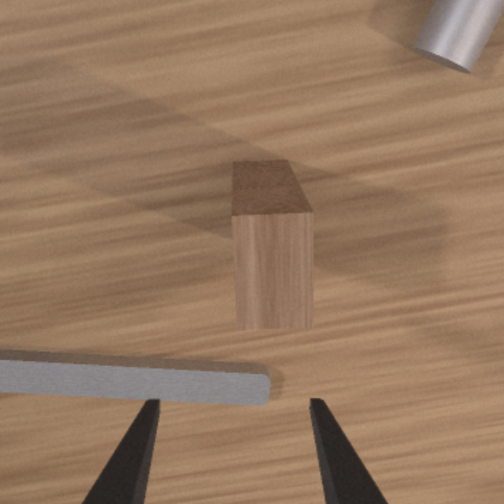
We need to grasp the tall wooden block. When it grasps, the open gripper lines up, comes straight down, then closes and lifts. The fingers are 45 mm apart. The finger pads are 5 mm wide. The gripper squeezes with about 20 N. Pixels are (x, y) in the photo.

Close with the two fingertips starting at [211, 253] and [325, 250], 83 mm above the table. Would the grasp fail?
No
